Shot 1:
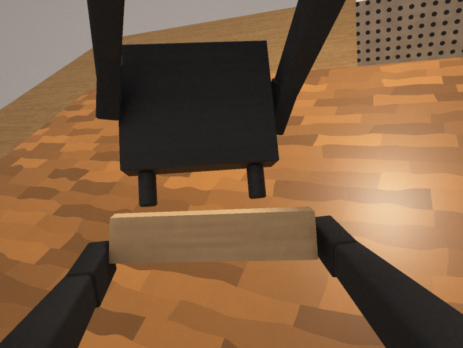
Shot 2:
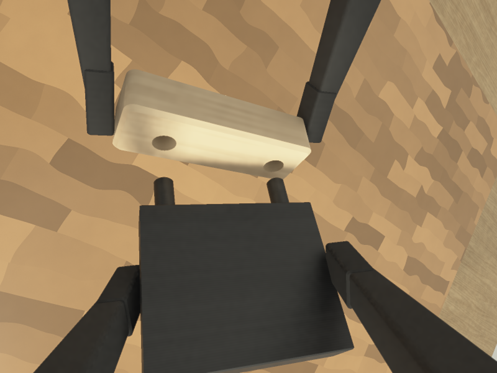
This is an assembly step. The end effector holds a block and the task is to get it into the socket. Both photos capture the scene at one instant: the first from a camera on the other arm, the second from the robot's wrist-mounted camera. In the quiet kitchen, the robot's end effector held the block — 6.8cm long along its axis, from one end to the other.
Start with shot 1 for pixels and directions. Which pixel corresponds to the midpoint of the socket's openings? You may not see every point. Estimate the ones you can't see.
(207, 212)
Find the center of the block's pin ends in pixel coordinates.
(203, 202)
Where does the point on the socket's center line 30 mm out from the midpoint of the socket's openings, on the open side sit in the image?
(206, 136)
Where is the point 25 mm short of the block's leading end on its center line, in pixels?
(199, 143)
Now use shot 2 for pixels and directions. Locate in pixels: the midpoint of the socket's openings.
(223, 155)
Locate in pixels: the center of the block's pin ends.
(221, 181)
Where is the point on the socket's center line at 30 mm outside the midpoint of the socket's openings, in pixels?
(230, 227)
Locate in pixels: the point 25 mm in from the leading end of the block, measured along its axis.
(231, 239)
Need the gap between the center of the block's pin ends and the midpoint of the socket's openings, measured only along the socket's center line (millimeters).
5.0
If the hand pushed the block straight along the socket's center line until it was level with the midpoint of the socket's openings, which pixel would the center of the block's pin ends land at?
(220, 171)
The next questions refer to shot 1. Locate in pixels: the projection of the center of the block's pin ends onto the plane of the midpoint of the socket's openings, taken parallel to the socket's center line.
(204, 214)
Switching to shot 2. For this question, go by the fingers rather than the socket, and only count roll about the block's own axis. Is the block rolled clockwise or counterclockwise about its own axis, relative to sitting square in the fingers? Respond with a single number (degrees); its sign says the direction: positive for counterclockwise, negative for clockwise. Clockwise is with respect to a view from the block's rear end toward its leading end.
-16
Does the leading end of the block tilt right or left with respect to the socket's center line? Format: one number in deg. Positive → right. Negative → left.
-3
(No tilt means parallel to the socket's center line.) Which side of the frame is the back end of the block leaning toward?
Right
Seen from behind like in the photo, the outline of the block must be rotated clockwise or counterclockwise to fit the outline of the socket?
clockwise
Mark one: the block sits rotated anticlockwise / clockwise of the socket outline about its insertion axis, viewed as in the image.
anticlockwise
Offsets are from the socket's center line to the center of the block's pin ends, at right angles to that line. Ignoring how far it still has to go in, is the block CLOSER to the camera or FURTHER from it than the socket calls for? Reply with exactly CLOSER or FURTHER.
FURTHER
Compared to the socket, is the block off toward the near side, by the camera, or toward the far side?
Toward the far side, 10.3 mm.
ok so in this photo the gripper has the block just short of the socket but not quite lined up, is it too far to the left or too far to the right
too far to the left
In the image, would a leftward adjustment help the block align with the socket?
No
